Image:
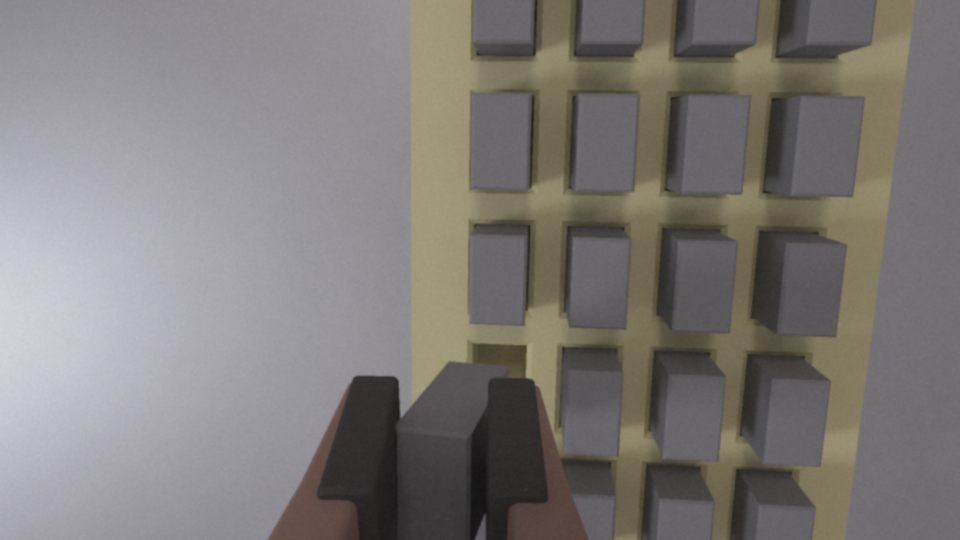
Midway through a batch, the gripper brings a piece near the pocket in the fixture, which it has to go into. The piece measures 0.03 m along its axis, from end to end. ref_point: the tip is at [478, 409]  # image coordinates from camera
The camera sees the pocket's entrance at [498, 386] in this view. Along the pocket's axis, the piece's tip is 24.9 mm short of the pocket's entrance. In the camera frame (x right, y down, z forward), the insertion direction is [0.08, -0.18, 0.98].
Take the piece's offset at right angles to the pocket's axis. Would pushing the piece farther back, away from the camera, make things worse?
No
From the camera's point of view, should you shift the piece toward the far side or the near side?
The far side
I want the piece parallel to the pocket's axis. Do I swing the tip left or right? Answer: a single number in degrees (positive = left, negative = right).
+8
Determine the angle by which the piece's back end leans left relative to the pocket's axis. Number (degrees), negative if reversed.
+8
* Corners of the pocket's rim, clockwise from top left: [472, 344], [526, 346], [524, 428], [470, 425]
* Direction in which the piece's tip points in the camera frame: [0.21, -0.18, 0.96]
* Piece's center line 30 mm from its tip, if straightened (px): [460, 493]
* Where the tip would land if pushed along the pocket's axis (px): [487, 365]
